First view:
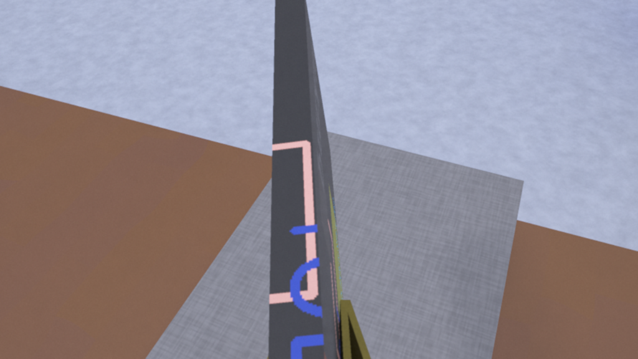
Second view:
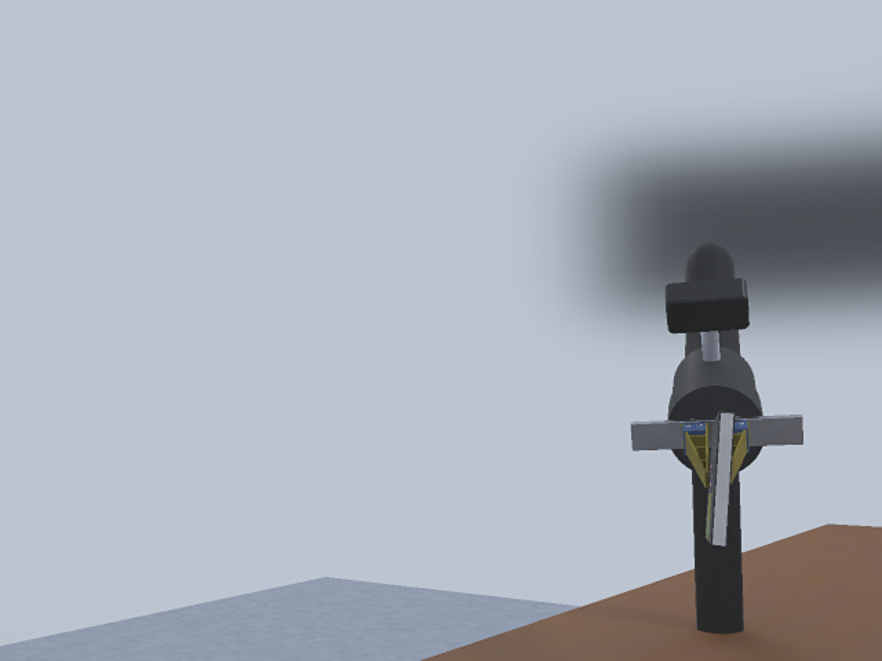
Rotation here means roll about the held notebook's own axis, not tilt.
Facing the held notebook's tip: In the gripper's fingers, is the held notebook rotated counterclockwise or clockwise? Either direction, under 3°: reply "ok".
clockwise
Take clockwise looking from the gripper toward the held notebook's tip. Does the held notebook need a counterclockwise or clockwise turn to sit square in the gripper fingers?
clockwise
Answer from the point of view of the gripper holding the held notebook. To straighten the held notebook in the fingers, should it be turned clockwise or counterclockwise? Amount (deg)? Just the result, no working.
clockwise, 7.2°
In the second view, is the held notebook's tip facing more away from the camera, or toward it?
toward
